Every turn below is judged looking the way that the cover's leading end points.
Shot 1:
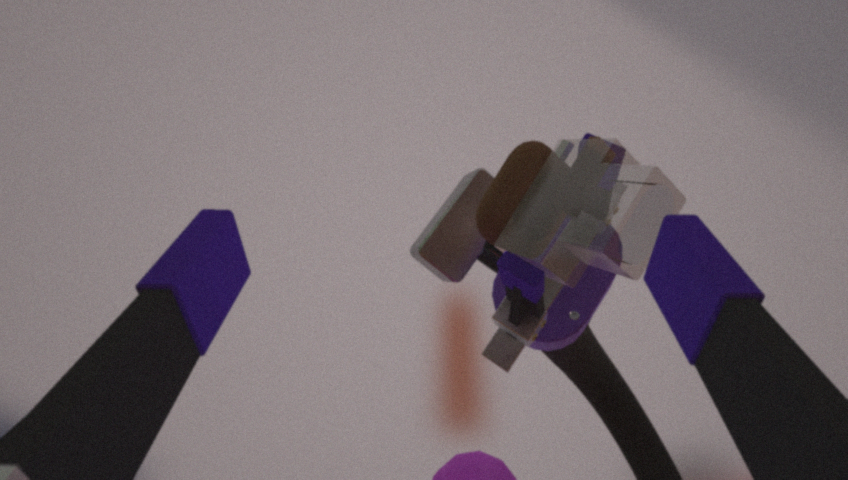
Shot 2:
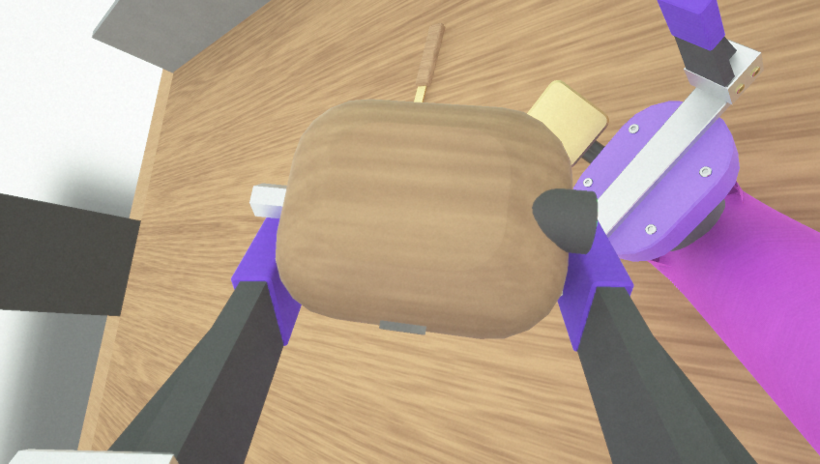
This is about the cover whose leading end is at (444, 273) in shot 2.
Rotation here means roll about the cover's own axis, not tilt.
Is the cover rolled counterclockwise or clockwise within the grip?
clockwise
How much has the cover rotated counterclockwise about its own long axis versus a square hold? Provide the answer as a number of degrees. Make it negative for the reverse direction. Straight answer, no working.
-6.8
